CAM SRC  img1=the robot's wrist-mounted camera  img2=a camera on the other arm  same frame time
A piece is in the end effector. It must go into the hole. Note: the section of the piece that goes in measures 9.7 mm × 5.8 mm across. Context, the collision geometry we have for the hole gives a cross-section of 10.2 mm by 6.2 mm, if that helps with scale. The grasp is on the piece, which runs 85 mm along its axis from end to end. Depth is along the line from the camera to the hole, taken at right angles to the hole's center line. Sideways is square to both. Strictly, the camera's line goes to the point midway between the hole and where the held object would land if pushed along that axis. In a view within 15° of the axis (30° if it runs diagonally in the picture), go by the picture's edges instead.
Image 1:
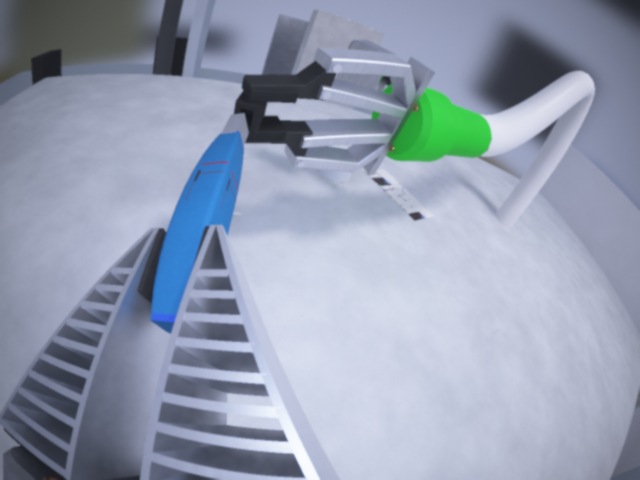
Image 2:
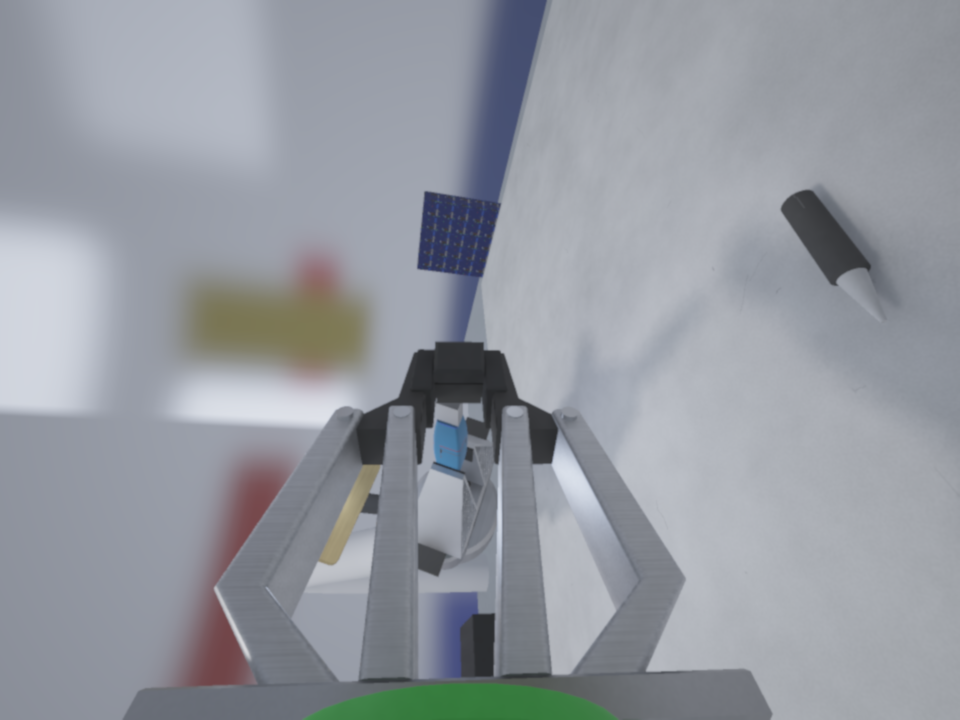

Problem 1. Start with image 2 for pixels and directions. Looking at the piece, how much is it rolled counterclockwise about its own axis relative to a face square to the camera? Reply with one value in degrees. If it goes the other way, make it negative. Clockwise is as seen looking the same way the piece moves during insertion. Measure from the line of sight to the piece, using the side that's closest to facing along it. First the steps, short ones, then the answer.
Across its tip, its midline runs from (438, 397) to (460, 404)
Square to the camera, that would run from (437, 401) to (460, 400)
So it's rolled about 23° counterclockwise
Final answer: 23
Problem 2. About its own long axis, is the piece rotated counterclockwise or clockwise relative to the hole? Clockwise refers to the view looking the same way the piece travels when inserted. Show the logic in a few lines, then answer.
Across its tip, its midline runs from (438, 397) to (460, 404)
Matched to the hole, that would run from (437, 400) to (460, 400)
So it's rolled about 20° counterclockwise
Final answer: counterclockwise
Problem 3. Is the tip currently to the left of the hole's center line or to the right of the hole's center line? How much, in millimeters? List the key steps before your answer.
Tip at (449, 400), hole at (459, 388)
Gap along the axis ≈ 11.1 mm
Pushed straight in, it lands at (448, 388)
Its miss has a component of 10.4 px left
Scale that way ≈ 2.69 px/mm
Offset = 10.4 / 2.69 = 3.9 mm
Final answer: 3.9 mm left
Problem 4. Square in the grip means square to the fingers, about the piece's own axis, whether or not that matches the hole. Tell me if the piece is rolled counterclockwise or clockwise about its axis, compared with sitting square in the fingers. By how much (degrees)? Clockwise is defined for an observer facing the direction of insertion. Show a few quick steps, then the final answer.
Across its tip, its midline runs from (438, 397) to (460, 404)
Square in the fingers, that would run from (438, 397) to (460, 404)
So it's rolled about 0°
Final answer: 0 degrees
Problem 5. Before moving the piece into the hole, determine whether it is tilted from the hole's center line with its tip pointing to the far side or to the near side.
far side
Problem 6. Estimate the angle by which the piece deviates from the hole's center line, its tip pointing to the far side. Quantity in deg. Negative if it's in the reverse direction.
3
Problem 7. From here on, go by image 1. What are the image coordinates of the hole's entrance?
(245, 119)
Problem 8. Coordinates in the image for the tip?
(240, 123)
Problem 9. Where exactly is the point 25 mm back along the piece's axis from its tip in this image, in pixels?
(225, 158)
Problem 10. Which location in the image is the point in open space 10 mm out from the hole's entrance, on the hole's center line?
(239, 129)
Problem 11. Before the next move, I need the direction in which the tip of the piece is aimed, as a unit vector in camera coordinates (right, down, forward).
[-0.01, -0.80, 0.60]
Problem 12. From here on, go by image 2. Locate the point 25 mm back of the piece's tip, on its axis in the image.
(450, 426)
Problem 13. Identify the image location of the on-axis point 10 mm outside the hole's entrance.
(458, 399)
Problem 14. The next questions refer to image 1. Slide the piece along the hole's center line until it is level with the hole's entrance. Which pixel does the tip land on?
(246, 111)
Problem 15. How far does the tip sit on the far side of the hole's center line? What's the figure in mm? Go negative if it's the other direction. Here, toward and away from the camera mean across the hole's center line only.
-3.7
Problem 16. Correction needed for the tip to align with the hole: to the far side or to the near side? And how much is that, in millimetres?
3.7 mm to the far side
